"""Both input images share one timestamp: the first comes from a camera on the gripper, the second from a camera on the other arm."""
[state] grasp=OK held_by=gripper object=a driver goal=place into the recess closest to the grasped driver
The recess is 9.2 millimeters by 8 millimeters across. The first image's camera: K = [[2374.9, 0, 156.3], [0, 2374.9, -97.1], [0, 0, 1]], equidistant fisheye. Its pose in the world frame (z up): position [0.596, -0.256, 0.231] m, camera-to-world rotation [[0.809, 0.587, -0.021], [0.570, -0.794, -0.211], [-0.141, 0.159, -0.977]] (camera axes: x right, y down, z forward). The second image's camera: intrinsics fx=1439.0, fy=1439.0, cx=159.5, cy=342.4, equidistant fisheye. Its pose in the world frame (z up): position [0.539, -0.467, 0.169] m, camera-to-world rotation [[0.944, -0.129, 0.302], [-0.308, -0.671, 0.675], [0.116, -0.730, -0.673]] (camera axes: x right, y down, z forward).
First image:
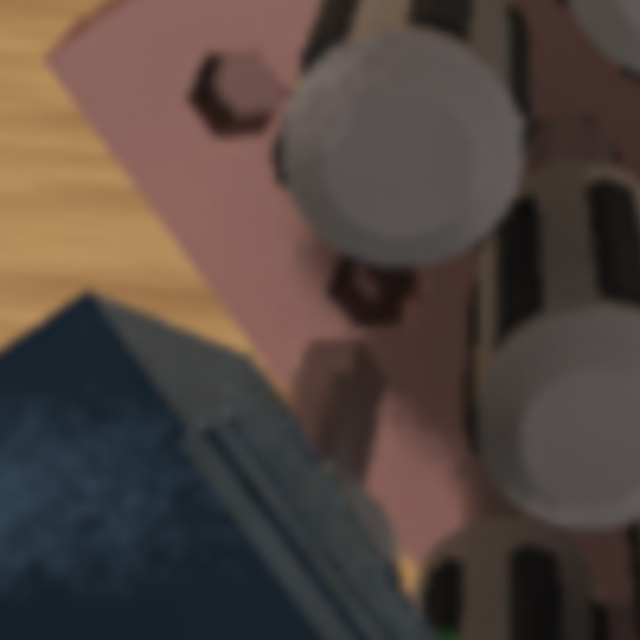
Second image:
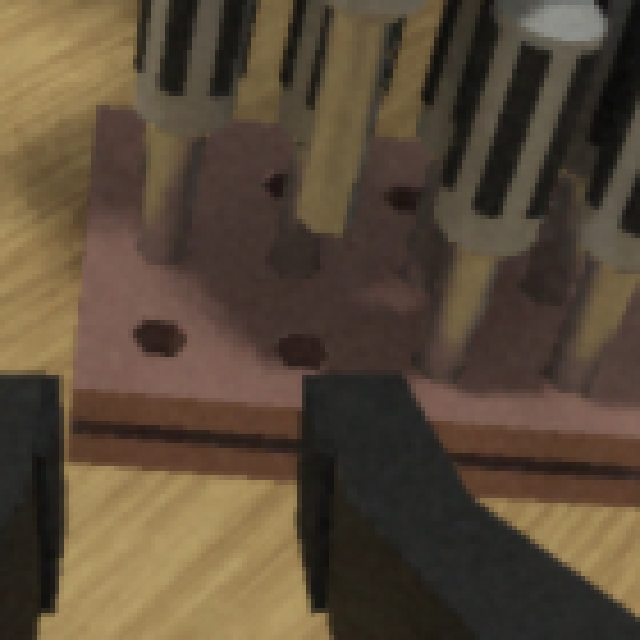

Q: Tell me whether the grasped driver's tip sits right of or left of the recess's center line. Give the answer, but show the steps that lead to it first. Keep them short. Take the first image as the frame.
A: Tip at (337, 379), recess at (374, 287)
Gap along the axis ≈ 26.8 mm
Pushed straight in, it lands at (357, 280)
Its miss has a component of 18.0 px left
Scale that way ≈ 10.54 px/mm
Offset = 18.0 / 10.54 = 1.7 mm
Answer: left
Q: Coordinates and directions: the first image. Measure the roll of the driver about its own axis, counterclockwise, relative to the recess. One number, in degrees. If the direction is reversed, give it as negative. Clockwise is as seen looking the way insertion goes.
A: 0
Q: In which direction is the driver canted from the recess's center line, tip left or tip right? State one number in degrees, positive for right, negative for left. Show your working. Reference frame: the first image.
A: Tip at (337, 379)
10 mm back along its center line: (326, 419)
If it were straight, that would be at (329, 422)
The difference has a component of 3.4 px left
At about 12.48 px/mm, that's 3.4 / 12.48 = 0.3 mm
Its tail end leans asin(0.3 / 10) = 2° that way, so its tip points right
Answer: 2
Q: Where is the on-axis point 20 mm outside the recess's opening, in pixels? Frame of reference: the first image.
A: (361, 359)
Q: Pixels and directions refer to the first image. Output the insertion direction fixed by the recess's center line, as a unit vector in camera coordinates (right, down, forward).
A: [0.14, -0.16, 0.98]
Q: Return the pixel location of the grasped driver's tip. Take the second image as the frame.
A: (325, 221)
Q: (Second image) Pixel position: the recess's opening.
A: (301, 350)
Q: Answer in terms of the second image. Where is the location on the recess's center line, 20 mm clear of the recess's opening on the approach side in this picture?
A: (325, 253)
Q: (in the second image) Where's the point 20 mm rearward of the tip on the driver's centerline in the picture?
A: (346, 107)
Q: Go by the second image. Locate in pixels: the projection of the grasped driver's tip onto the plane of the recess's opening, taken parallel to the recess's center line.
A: (293, 353)
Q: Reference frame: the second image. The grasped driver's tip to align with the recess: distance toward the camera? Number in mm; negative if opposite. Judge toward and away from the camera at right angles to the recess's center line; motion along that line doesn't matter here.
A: -1.3
